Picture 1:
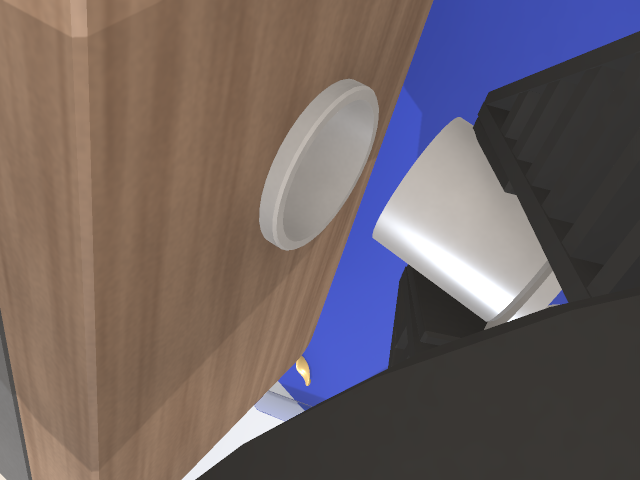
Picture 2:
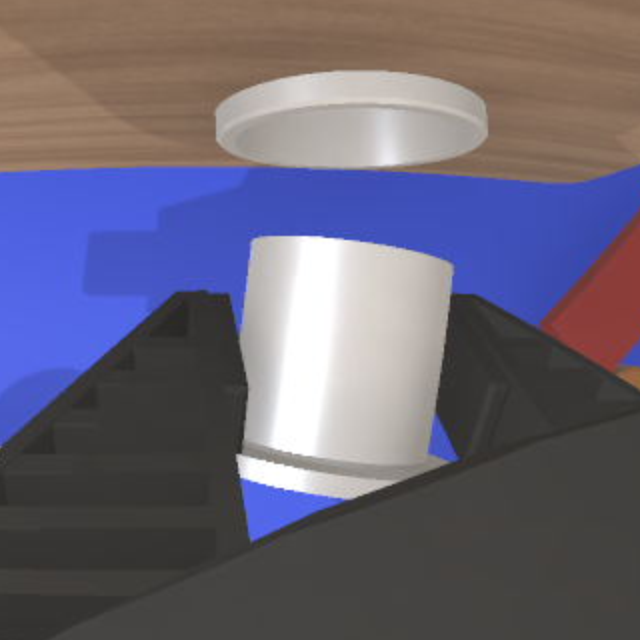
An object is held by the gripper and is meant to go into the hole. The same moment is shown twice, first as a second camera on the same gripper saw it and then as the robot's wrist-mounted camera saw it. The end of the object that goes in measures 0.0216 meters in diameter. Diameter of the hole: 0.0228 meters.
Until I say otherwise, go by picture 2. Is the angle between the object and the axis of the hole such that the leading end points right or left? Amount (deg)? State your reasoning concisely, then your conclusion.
Leading end at [352, 254]
20 mm back along its center line: [327, 442]
If it were straight, that would be at [351, 444]
The difference has a component of 24.2 px left
At about 9.29 px/mm, that's 24.2 / 9.29 = 2.6 mm
Its back end leans asin(2.6 / 20) = 7° that way, so its leading end points right
So: Right, 7°
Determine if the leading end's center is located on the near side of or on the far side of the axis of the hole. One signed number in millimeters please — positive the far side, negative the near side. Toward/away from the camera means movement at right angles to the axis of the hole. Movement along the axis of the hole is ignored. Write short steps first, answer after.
Picture 2: leading end at [352, 254], hole at [352, 142]
Picture 1: leading end at [416, 180], hole at [331, 173]
Let g be the gap along the axis, d the offset away from picture 2's camera, and s the offset to the right in picture 2
s ≈ -0.5 mm
In picture 2 it looks 11.8 mm out along the axis: 0.97 g + 0.24 d = 11.8
In picture 1 it looks -5.3 mm across the axis (down is positive): -0.72 d - 0.69 s = -5.3
Solving: g = 10.2 mm, d = 7.8 mm
So: 7.8
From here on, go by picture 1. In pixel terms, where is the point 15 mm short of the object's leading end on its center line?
[502, 239]
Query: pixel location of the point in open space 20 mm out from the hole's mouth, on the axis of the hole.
[453, 241]
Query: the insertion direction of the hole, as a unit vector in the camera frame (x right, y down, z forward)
[-0.81, -0.50, 0.31]
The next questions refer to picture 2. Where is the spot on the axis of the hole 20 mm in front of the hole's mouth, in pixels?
[357, 350]
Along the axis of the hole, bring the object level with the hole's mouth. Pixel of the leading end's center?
[349, 159]
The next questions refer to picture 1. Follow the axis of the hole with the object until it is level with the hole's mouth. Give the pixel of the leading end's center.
[359, 149]
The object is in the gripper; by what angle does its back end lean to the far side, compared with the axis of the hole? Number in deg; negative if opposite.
4
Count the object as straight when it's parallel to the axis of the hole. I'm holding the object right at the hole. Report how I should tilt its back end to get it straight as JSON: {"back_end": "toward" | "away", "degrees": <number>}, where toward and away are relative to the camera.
{"back_end": "toward", "degrees": 4}
